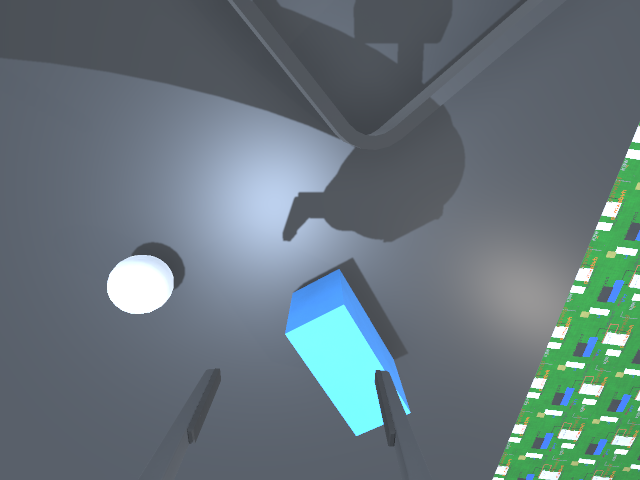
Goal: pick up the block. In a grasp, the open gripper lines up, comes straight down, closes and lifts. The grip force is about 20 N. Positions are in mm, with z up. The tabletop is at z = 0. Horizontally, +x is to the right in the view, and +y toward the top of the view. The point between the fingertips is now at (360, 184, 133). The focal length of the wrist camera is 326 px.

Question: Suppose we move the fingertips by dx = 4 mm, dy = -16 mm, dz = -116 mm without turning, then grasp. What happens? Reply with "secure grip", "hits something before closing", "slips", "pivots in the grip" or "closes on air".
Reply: slips

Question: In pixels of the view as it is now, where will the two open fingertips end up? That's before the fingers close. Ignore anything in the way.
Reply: (270, 290) and (357, 291)

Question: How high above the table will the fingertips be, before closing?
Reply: 17 mm

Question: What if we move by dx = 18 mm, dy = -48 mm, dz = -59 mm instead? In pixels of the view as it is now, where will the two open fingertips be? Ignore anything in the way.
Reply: (279, 372) and (384, 373)

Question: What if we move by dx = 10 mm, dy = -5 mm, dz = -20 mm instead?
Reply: (251, 355) and (386, 357)

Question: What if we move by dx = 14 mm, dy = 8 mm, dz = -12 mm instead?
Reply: (254, 343) and (400, 345)

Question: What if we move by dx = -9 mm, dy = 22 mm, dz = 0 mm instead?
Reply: (194, 332) and (355, 334)

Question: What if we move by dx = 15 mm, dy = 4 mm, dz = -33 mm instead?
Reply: (265, 325) and (393, 327)

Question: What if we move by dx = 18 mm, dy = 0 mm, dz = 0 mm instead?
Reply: (261, 374) and (415, 375)

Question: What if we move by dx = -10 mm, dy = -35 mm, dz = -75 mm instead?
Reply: (242, 341) and (341, 342)

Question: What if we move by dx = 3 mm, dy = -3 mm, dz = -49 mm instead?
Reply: (250, 321) and (366, 322)
